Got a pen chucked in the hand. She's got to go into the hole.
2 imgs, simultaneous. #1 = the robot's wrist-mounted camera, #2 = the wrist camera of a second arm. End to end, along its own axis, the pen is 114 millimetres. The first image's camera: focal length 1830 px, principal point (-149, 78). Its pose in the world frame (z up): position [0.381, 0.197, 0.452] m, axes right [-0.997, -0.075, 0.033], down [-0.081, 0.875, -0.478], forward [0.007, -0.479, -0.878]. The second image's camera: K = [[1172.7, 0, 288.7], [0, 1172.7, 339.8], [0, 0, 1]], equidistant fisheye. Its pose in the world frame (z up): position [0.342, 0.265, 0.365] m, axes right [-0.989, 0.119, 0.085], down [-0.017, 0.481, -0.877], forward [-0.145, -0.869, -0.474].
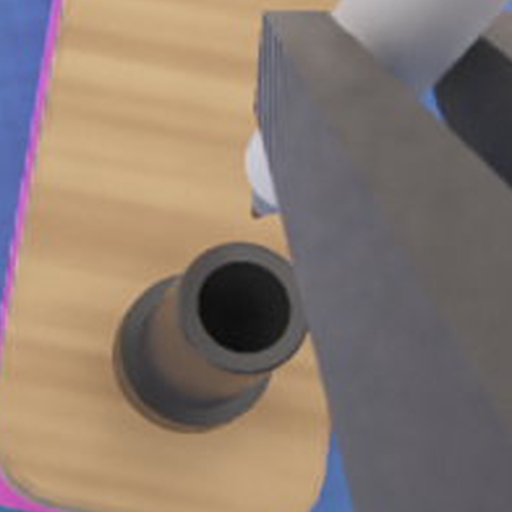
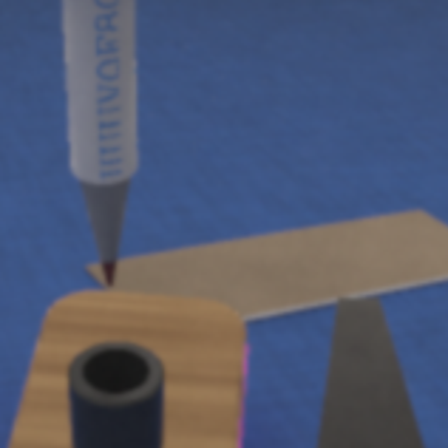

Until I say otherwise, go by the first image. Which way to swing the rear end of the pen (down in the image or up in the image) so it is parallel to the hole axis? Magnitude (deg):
0 deg
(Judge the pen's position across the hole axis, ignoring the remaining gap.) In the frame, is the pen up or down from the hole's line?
It's up from the line in the frame.
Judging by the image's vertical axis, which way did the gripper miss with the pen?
Up
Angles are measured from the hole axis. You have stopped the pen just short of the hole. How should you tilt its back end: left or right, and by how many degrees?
Right, 2°
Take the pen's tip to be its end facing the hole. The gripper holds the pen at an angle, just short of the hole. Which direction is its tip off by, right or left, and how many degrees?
Right, 2 degrees
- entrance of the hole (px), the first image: (243, 307)
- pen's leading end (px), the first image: (255, 214)
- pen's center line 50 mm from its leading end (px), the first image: (385, 45)
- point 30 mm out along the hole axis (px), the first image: (317, 241)
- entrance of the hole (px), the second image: (116, 370)
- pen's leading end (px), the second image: (110, 285)
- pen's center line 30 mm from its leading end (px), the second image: (101, 84)
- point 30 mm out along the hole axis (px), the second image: (113, 179)
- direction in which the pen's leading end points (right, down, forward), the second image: [-0.05, 0.76, 0.64]
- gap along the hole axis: 9.0 mm
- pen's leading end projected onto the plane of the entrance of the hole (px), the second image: (110, 336)
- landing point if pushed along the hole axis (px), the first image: (236, 235)
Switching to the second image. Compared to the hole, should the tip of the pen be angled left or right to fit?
Left.
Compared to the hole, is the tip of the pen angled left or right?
Right.
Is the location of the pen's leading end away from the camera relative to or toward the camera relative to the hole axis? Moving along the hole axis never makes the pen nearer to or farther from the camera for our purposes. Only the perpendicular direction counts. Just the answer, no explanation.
away
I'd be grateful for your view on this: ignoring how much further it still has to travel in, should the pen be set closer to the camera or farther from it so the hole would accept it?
closer
